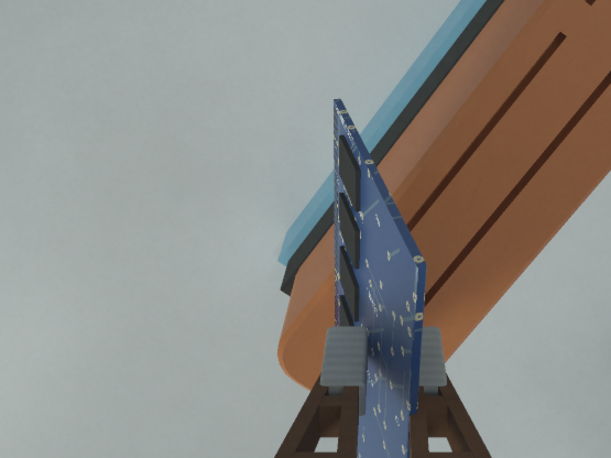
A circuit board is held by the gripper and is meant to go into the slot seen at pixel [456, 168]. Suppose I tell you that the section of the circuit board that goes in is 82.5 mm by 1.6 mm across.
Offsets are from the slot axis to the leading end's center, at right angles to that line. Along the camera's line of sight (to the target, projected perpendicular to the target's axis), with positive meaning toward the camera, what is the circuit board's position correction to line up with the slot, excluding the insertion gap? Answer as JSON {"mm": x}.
{"mm": 17.0}

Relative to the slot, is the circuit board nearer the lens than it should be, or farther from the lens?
Farther

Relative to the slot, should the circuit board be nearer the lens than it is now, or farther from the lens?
Nearer

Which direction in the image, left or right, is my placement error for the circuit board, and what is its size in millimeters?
Left, 29.2 mm

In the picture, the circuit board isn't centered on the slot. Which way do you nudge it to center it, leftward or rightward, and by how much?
Rightward, 29.2 mm

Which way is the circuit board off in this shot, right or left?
It's off to the left.

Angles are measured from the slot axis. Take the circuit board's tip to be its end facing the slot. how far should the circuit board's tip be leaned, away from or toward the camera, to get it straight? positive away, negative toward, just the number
+12°

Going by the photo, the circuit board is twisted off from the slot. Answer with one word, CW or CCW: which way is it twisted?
CCW

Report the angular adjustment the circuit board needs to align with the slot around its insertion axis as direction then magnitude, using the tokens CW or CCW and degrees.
CW 36

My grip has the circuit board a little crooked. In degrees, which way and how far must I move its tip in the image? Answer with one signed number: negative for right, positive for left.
-16°

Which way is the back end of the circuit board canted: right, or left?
It's canted right.
